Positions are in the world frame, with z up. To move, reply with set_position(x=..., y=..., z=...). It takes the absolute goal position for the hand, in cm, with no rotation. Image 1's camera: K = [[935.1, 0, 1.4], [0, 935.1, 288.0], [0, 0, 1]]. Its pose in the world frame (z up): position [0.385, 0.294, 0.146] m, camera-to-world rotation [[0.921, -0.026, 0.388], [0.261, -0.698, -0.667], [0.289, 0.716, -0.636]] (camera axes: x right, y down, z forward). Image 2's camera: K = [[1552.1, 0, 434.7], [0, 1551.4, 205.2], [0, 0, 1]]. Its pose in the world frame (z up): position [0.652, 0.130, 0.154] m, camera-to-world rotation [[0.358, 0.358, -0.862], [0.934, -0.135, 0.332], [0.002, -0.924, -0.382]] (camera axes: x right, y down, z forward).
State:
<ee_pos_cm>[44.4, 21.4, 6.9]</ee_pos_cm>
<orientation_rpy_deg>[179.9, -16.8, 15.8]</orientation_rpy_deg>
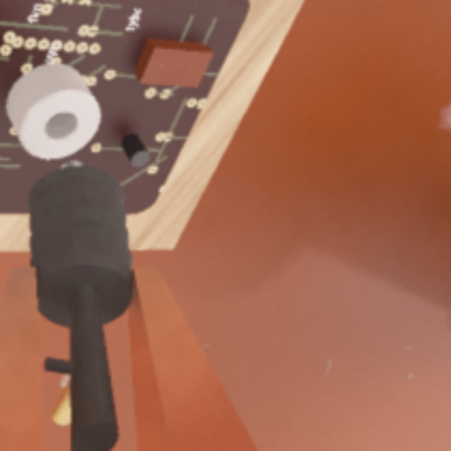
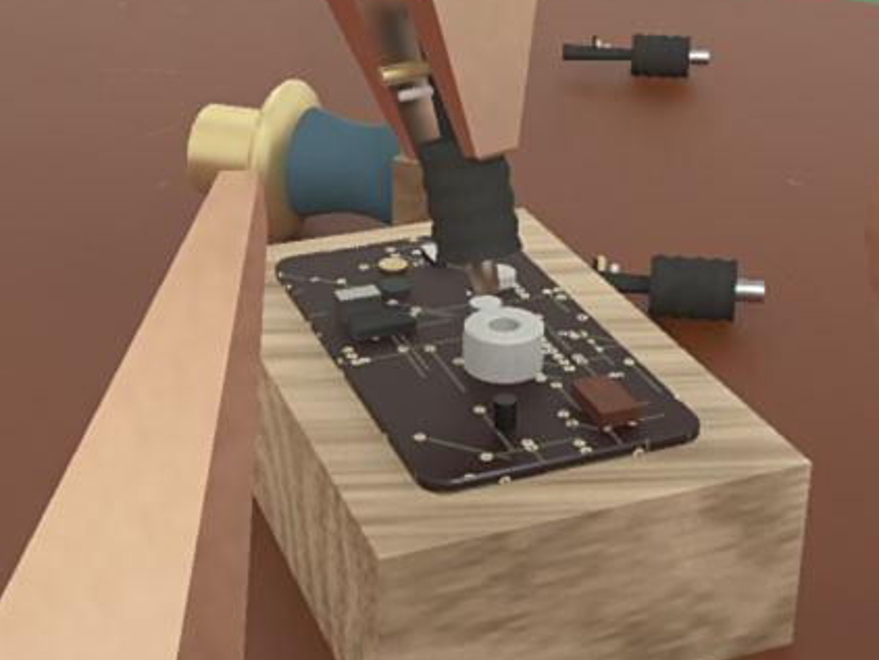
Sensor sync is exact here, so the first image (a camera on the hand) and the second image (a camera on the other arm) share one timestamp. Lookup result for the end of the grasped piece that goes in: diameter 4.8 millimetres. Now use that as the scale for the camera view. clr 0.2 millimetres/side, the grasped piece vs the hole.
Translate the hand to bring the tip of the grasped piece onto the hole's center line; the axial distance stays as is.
set_position(x=44.3, y=21.8, z=6.9)
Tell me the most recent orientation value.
[179.9, -16.8, 15.8]
